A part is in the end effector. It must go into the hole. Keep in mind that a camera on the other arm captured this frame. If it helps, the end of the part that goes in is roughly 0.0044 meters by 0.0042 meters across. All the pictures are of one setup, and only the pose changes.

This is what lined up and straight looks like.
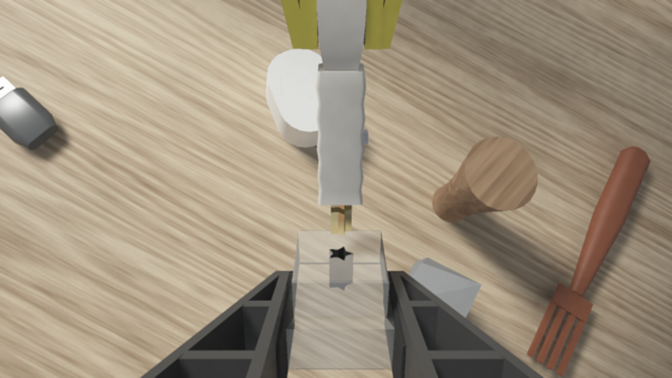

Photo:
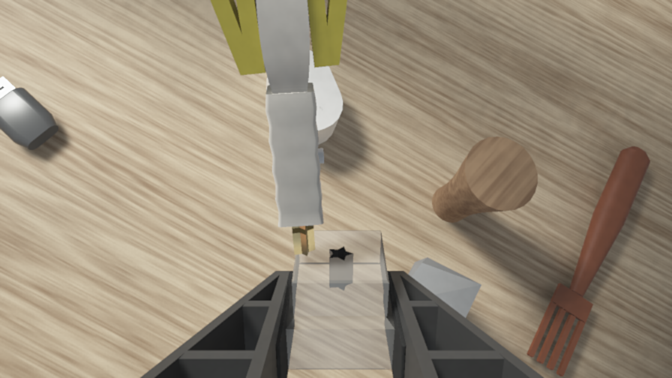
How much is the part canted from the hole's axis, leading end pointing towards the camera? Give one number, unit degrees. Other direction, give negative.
0

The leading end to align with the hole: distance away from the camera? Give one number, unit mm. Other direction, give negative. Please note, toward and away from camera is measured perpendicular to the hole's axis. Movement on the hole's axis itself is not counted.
+3
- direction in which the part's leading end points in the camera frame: [0.04, 0.88, 0.47]
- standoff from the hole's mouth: 3 mm

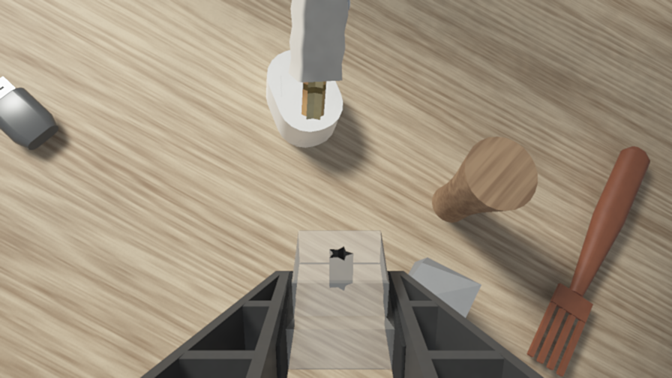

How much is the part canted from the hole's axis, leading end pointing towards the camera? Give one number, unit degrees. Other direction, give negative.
-1

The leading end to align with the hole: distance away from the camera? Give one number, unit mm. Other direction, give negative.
-5
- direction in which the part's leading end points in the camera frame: [-0.08, 0.87, 0.48]
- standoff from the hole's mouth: 28 mm

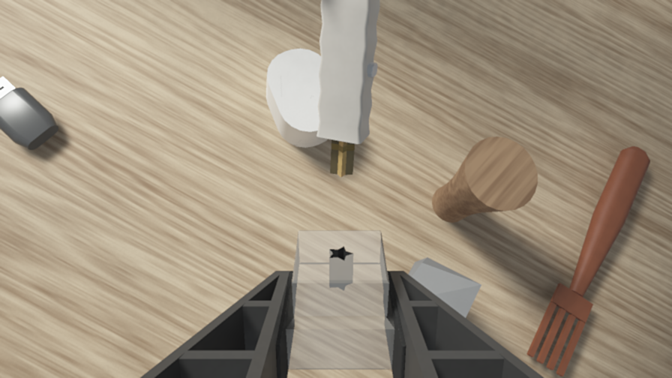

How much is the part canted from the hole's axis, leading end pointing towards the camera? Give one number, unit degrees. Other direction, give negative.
+1

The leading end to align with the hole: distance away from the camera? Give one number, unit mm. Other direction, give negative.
-1
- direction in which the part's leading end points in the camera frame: [-0.04, 0.89, 0.45]
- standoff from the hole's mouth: 18 mm

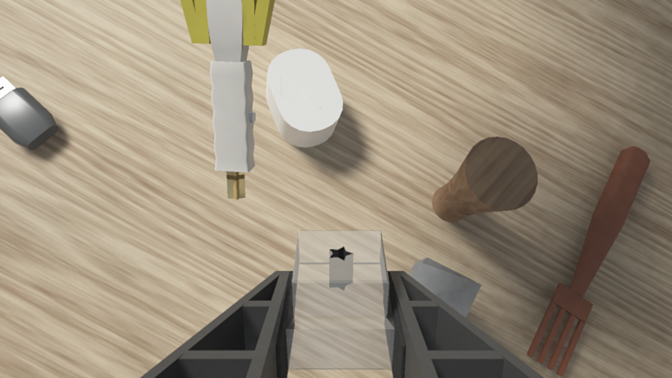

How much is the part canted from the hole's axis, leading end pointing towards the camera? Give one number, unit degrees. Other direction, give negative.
+8

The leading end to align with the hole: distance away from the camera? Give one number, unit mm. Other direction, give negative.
-26
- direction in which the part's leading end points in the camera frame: [-0.03, 0.94, 0.33]
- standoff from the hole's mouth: 0 mm

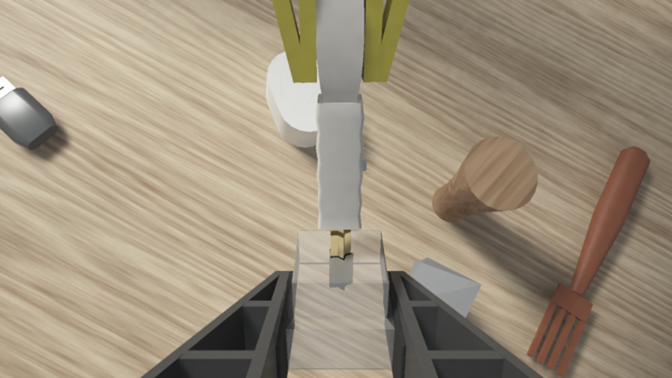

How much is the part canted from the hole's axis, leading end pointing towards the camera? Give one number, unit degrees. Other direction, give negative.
0

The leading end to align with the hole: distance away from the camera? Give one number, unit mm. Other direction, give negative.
0
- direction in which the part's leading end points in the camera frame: [0.00, 0.88, 0.47]
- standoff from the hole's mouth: 0 mm
